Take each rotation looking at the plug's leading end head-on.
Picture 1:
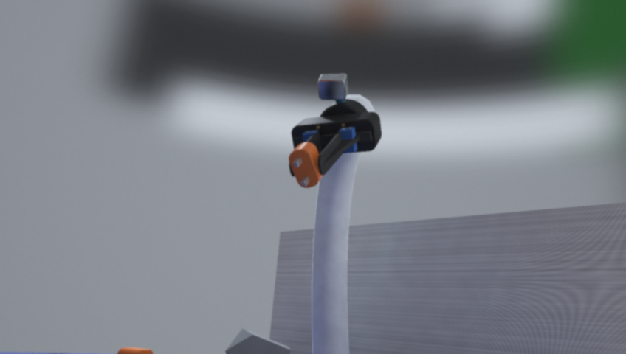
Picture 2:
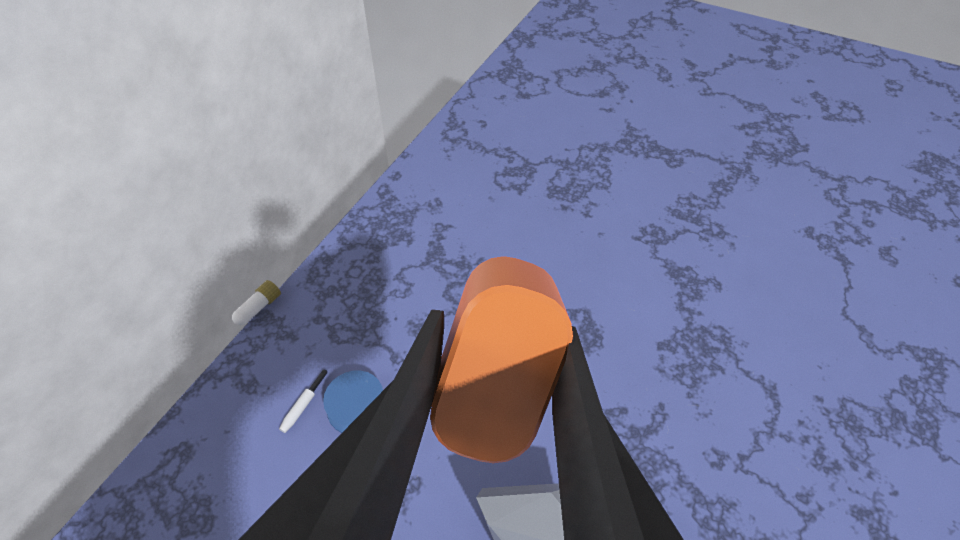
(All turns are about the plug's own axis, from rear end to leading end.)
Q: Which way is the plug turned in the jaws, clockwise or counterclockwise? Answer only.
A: counterclockwise

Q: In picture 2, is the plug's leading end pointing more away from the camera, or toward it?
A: away

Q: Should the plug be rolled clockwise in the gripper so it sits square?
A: yes

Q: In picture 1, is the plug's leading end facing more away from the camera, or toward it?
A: toward
